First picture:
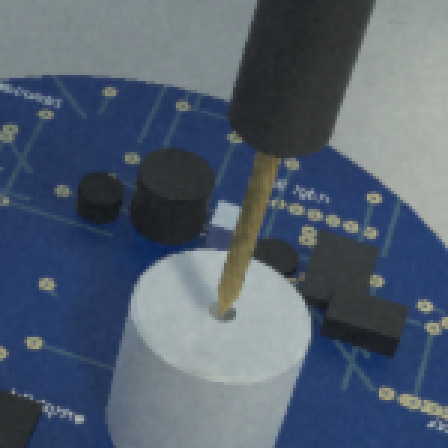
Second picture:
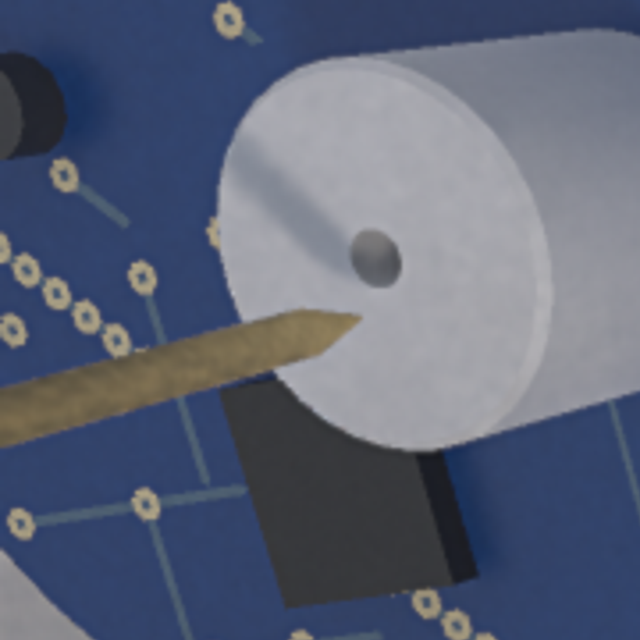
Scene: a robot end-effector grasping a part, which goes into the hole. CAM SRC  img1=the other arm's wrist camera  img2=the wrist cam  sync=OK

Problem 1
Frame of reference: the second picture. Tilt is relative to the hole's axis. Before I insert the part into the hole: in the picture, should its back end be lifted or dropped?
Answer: Lifted
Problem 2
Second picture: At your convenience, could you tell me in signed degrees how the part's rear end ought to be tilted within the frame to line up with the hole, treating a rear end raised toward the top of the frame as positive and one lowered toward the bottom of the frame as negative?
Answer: +2°
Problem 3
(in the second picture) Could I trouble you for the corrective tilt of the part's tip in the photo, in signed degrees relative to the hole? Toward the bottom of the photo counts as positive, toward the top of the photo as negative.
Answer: +2°
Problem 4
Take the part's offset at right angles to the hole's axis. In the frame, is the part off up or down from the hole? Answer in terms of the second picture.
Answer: down
